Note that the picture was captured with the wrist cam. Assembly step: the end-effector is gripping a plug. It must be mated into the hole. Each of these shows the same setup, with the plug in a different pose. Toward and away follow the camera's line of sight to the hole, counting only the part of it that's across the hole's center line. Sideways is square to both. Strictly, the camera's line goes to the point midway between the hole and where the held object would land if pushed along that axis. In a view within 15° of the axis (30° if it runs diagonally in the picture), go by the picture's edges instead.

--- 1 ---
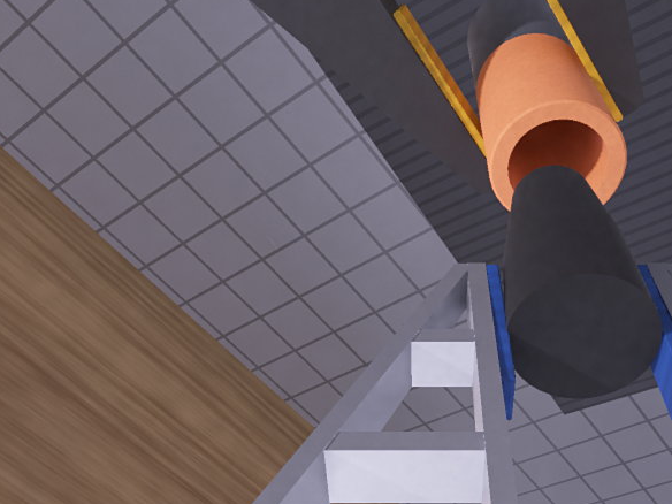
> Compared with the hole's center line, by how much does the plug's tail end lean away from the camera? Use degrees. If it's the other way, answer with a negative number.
-4
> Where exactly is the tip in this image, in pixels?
(551, 202)
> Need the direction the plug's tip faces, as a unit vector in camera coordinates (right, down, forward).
[0.05, -0.53, 0.85]

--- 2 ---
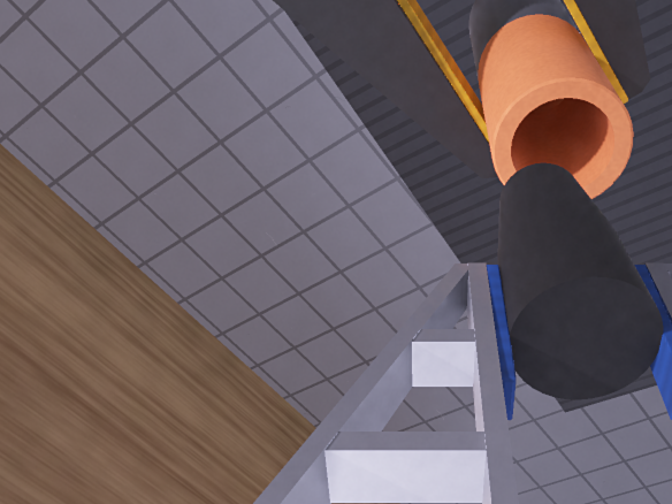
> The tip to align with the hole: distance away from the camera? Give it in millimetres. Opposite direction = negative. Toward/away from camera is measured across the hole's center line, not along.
-1.8
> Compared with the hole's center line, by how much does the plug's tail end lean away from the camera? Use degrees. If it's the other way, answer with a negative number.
-1
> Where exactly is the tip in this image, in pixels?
(539, 200)
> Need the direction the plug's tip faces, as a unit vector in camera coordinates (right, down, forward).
[-0.01, -0.54, 0.84]

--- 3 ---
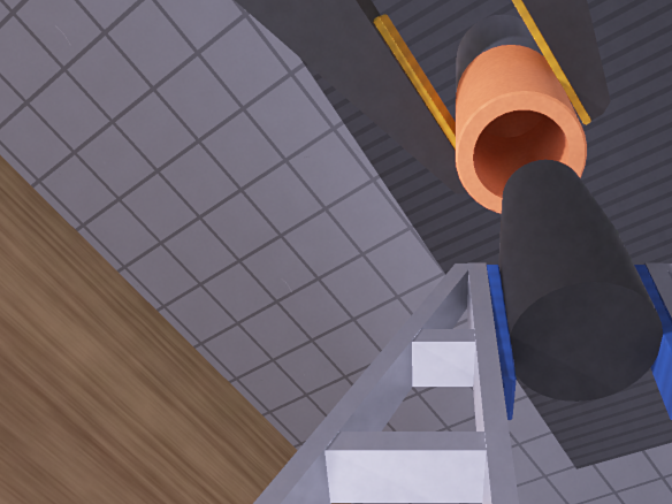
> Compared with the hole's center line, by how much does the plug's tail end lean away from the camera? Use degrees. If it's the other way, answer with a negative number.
+6
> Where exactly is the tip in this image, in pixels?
(542, 196)
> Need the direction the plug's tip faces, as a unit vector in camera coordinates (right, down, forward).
[0.00, -0.57, 0.82]

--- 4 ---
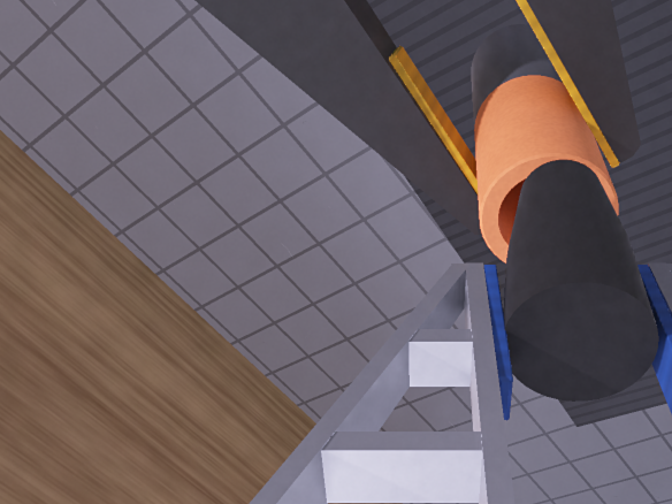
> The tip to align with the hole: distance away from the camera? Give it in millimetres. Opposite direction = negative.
+6.7
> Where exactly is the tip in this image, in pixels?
(561, 196)
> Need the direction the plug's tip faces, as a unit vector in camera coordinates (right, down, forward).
[0.10, -0.57, 0.82]

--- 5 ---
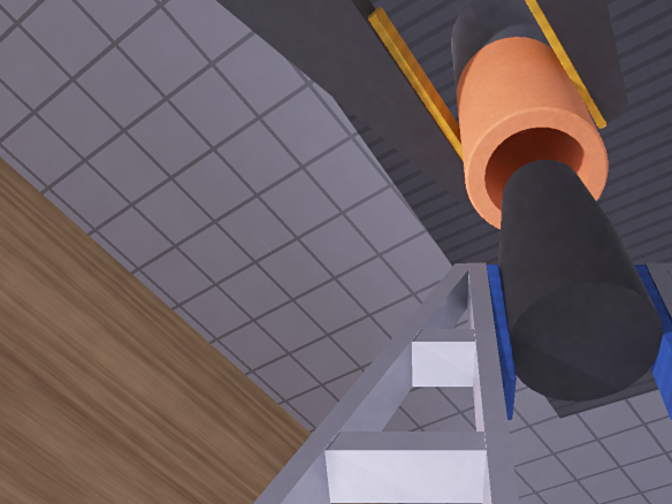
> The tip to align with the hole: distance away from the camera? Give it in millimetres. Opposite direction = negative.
0.0
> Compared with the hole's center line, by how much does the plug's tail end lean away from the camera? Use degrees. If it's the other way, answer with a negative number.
0
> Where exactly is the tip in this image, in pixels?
(542, 196)
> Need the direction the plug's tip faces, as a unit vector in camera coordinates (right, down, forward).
[0.00, -0.57, 0.82]

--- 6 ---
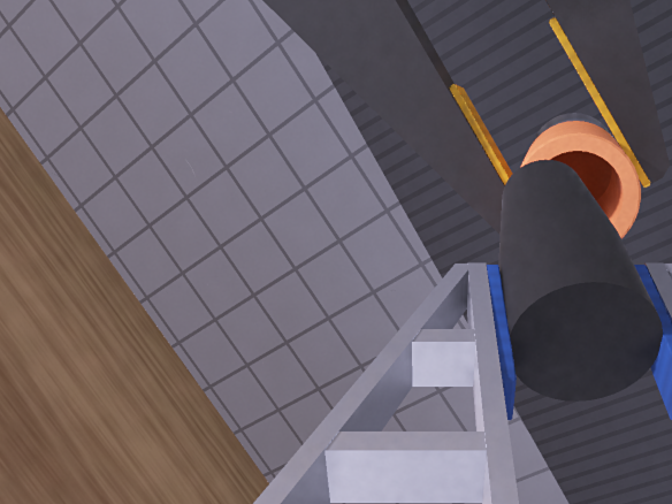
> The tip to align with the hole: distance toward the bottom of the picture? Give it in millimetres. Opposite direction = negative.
+3.4
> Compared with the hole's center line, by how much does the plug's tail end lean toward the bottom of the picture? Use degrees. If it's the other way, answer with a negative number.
+19
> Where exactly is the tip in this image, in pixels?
(542, 196)
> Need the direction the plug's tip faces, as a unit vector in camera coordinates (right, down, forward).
[0.00, -0.57, 0.82]

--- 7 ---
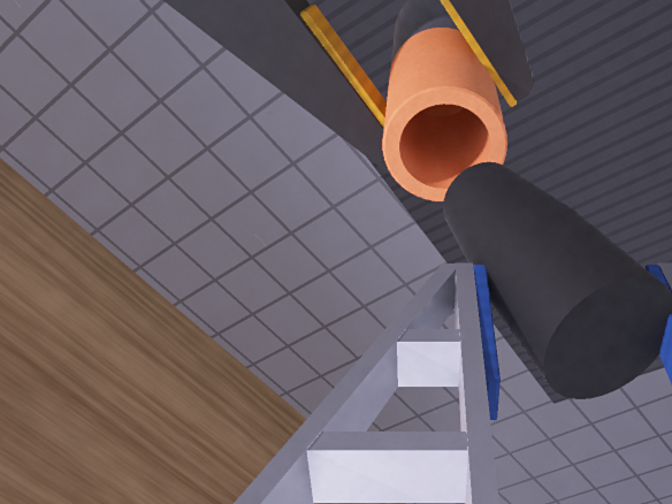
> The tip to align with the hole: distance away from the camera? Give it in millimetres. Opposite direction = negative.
+2.8
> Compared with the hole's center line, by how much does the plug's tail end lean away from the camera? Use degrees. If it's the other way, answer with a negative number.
+3
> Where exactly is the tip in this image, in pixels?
(480, 199)
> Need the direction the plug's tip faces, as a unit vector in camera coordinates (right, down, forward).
[-0.36, -0.54, 0.76]

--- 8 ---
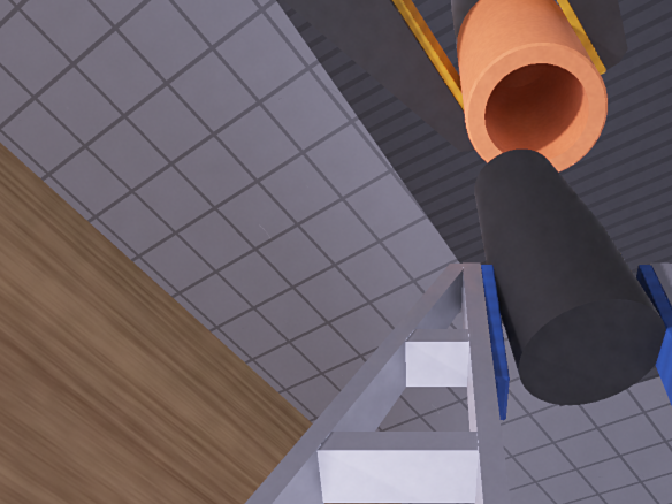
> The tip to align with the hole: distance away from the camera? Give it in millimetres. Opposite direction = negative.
-3.7
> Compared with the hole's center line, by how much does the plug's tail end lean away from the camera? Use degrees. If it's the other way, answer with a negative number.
+9
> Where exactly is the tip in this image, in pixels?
(514, 184)
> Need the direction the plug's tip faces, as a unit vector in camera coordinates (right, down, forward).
[-0.16, -0.65, 0.74]
